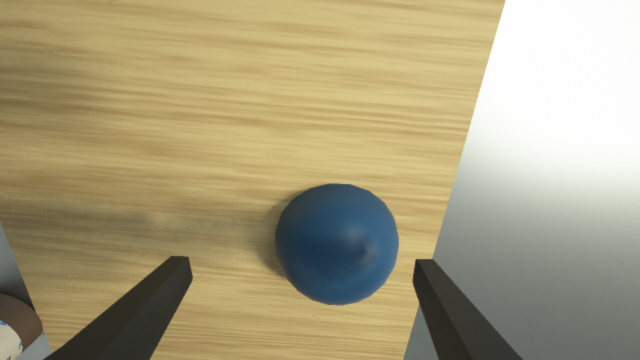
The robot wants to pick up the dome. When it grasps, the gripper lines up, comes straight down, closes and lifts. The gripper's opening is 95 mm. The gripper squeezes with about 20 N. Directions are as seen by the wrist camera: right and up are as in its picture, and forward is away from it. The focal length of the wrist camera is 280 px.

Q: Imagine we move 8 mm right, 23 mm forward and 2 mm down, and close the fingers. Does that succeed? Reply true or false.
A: false

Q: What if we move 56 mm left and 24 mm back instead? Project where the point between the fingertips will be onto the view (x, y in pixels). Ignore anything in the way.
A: (130, 291)

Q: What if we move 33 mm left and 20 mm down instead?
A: (224, 314)

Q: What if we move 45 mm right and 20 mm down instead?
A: (406, 315)

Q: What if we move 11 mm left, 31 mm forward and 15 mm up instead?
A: (284, 222)

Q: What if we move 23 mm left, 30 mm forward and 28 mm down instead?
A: (261, 303)

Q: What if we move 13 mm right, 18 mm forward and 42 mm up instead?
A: (329, 172)

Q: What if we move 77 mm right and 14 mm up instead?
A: (483, 236)
